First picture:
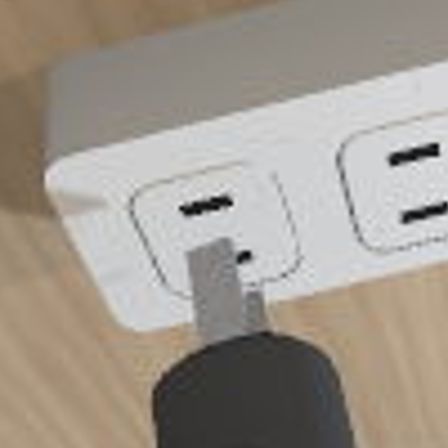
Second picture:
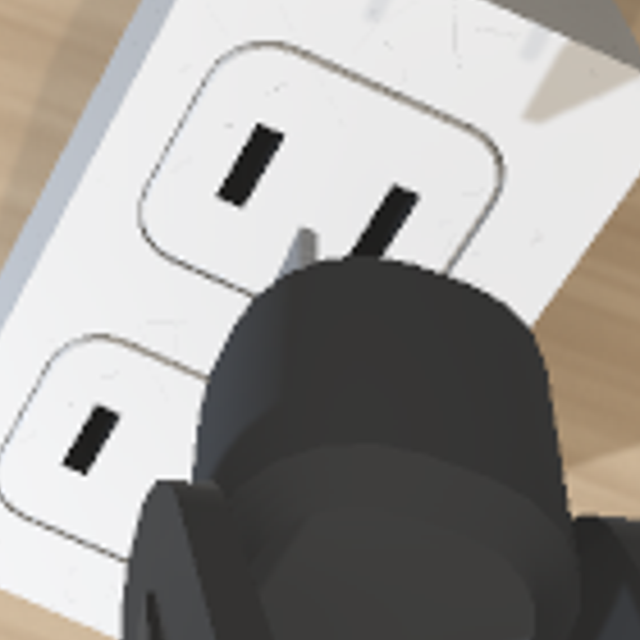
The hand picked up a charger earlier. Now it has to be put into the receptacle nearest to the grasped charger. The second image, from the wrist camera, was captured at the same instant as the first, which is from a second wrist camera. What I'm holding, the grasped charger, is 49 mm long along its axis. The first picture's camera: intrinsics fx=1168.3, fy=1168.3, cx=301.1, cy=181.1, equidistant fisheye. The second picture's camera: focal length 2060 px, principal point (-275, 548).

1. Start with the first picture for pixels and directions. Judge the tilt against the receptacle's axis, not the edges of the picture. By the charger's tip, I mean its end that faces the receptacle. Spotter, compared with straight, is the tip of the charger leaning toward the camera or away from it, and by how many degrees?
Toward the camera, 2°

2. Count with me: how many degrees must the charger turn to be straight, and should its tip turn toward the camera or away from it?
2 degrees, away from the camera.

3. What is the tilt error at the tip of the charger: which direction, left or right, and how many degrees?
Left, 2°

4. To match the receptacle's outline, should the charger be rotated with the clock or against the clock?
with

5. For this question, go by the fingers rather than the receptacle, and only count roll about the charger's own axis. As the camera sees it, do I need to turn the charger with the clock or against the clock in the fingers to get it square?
against

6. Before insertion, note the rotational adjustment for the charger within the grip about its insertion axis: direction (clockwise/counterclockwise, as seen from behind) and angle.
Counterclockwise, 10°

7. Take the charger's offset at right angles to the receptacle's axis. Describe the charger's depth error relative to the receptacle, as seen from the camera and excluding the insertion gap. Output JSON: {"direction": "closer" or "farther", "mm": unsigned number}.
{"direction": "closer", "mm": 5}

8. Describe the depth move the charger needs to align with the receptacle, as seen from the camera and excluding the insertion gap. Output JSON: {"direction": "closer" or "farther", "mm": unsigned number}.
{"direction": "farther", "mm": 5}
